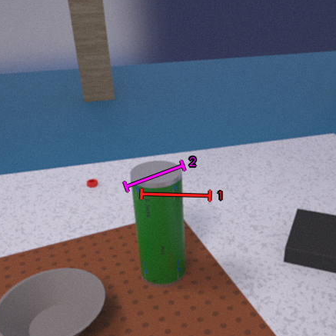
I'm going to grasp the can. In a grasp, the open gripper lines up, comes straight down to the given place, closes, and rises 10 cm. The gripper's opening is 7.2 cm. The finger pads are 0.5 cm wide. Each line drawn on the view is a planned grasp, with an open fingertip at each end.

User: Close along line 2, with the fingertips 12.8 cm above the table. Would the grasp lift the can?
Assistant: Yes.
